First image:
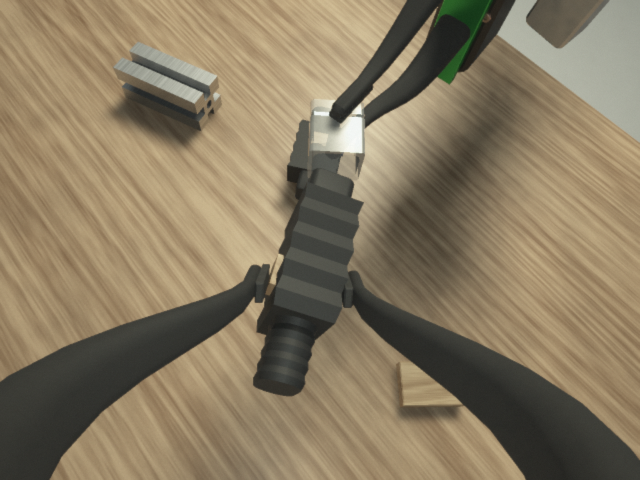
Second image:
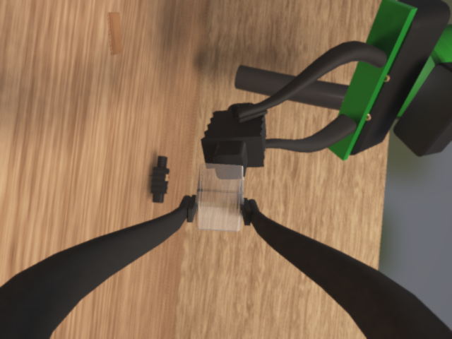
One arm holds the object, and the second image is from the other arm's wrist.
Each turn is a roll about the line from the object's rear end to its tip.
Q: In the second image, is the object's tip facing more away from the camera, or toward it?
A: toward

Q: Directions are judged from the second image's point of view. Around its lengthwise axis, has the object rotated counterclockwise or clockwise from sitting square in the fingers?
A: counterclockwise

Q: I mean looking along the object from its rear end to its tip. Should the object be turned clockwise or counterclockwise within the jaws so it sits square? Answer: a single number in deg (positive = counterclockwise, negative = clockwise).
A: 13

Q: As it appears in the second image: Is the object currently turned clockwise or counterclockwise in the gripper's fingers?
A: counterclockwise
